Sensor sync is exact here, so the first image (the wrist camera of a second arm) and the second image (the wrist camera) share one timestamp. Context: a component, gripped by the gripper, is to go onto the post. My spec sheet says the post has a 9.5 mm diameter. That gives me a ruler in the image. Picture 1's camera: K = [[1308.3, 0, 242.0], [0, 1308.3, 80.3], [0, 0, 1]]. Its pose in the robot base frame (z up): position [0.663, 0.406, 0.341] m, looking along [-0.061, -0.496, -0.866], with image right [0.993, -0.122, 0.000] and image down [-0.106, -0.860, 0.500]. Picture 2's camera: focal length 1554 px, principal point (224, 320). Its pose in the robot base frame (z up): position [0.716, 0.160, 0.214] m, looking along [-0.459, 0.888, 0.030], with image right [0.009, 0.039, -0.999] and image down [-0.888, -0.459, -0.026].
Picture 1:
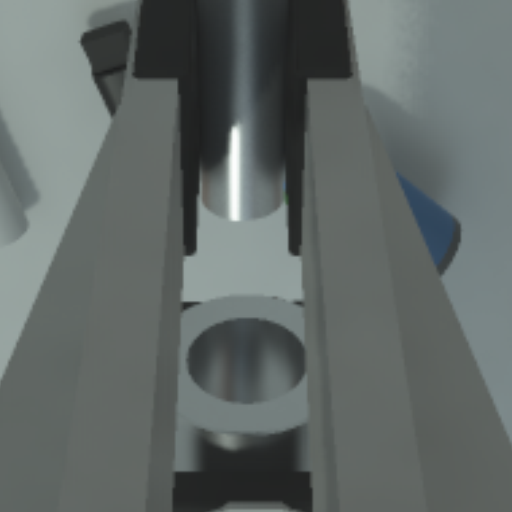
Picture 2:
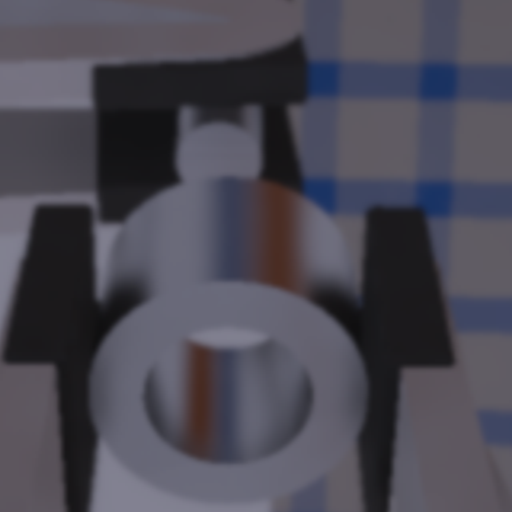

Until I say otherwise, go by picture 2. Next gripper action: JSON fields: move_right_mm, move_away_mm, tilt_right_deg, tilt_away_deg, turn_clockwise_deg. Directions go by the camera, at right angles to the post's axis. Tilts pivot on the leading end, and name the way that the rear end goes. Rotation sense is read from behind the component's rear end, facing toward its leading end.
{"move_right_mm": -1.3, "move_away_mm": 0.6, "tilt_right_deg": 0, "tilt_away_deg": 0, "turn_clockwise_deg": 0}
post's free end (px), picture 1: (242, 194)
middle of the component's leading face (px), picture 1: (247, 359)
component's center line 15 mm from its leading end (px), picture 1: (247, 444)
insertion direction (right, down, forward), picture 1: [0.00, -0.85, -0.53]
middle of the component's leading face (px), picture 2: (229, 285)
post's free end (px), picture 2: (219, 161)
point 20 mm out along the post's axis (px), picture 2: (216, 256)
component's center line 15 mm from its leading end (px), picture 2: (228, 376)
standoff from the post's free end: 2.62 cm
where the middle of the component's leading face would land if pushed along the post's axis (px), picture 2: (230, 156)
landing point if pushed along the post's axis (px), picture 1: (247, 187)
